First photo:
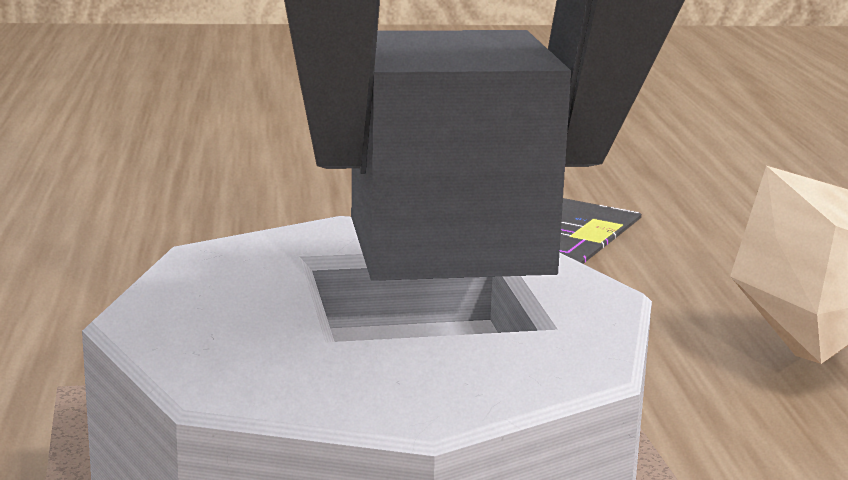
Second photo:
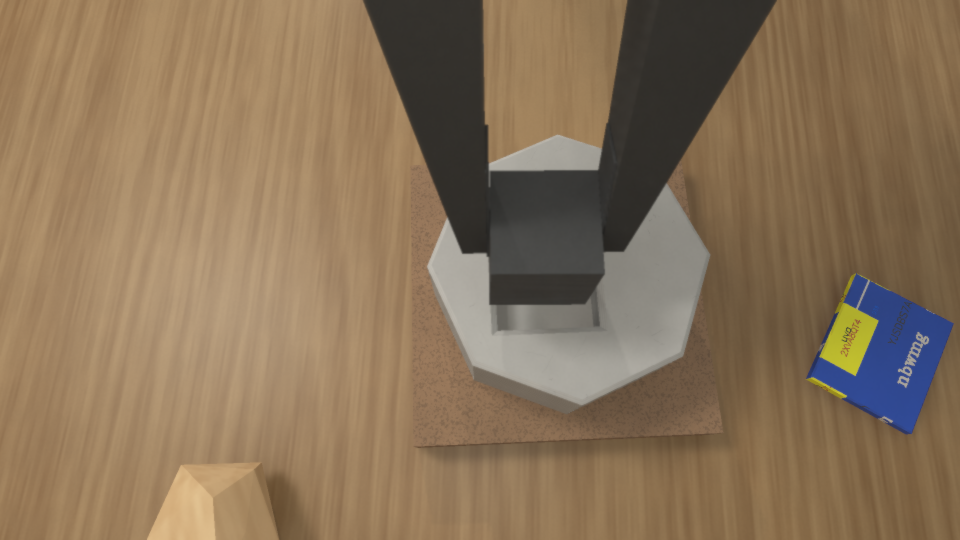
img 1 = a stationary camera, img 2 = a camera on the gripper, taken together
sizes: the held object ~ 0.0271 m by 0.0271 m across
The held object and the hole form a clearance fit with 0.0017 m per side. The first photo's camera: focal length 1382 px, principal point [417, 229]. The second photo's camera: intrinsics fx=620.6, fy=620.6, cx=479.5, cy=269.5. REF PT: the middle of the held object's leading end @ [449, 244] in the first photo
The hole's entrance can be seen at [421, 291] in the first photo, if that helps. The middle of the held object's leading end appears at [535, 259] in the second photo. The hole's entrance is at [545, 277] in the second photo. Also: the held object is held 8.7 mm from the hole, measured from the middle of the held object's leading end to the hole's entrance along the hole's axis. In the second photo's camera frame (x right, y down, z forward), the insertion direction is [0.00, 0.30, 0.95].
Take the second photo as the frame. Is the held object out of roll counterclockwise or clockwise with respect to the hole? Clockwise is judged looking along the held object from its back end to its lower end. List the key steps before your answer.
Across its lower end, its midline runs from [488, 259] to [582, 259]
Matched to the hole, that would run from [488, 261] to [582, 257]
So it's rolled about 2° clockwise
Final answer: Clockwise
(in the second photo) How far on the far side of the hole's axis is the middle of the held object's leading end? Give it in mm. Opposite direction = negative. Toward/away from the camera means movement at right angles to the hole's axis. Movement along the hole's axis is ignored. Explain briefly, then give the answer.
The second photo: lower end at [535, 259], hole at [545, 277]
The first photo: lower end at [449, 244], hole at [421, 291]
Let g be the gap along the axis, d the offset away from the second photo's camera, and s the offset to the right in the second photo
s ≈ -4.4 mm
In the second photo it looks 4.1 mm out along the axis: 0.3 g + 0.95 d + 0.04 s = 4.1
In the first photo it looks 7.1 mm out along the axis: 0.93 g - 0.38 d + 0.06 s = 7.1
Solving: g = 8.6 mm, d = 1.8 mm
Final answer: 1.8
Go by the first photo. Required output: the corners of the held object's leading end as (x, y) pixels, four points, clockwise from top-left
[351, 217], [517, 213], [558, 274], [370, 280]
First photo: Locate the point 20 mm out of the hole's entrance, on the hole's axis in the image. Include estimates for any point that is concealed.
[424, 167]
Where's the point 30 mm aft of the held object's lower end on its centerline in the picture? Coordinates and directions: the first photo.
[456, 49]
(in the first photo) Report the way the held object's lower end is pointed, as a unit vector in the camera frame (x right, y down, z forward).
[-0.03, 0.94, 0.34]
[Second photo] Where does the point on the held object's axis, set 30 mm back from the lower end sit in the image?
[545, 220]
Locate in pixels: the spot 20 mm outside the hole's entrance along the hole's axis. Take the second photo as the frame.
[552, 256]
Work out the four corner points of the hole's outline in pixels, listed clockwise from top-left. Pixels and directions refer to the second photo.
[492, 232], [591, 228], [601, 325], [497, 329]
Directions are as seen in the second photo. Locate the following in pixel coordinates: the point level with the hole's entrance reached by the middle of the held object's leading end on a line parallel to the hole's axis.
[533, 268]
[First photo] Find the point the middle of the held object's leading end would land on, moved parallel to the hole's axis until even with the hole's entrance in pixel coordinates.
[447, 297]
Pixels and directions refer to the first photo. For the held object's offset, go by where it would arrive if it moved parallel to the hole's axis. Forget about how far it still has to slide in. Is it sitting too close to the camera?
Yes
